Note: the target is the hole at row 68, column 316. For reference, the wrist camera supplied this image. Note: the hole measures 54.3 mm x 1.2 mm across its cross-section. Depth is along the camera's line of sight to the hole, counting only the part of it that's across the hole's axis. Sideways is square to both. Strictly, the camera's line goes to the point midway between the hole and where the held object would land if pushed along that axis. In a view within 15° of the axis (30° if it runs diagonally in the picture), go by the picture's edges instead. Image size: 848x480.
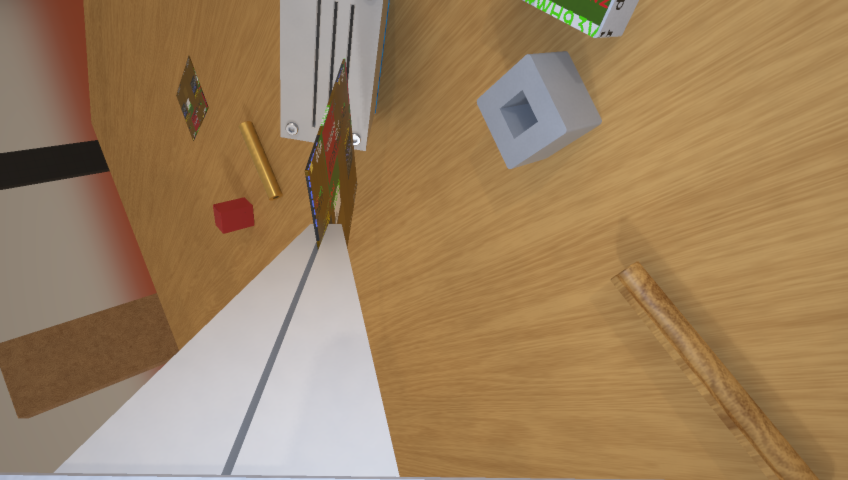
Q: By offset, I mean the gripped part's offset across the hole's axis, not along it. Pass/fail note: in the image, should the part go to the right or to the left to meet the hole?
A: To the left
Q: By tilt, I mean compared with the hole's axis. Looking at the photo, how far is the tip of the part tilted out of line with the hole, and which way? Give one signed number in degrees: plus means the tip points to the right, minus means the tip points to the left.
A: -2.1°
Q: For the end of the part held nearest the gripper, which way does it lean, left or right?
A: right
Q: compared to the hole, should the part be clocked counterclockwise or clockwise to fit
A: clockwise
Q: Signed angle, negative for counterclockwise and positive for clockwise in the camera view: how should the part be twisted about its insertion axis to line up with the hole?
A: 10.1°
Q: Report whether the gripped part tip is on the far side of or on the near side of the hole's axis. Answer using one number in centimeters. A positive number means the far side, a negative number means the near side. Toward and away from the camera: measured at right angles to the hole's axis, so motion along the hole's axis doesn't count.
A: 0.67
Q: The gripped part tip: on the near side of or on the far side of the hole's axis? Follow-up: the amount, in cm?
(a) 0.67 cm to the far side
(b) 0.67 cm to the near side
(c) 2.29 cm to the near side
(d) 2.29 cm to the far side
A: a
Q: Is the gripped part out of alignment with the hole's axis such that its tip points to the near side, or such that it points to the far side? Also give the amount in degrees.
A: far side, 1.3°
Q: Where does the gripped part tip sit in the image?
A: [350, 126]
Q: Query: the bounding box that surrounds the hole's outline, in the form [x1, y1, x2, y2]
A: [312, 1, 320, 125]
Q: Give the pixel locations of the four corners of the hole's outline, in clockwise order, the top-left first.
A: [317, 1], [320, 2], [315, 125], [312, 125]
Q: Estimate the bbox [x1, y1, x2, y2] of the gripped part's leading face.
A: [343, 62, 357, 181]
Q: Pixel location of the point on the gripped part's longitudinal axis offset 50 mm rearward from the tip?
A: [336, 190]
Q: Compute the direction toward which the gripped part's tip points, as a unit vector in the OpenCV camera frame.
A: [-0.03, -0.60, 0.80]
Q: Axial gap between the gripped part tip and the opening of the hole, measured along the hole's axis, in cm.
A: 2.20 cm
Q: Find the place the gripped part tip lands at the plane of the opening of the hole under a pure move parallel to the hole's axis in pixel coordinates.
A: [357, 105]
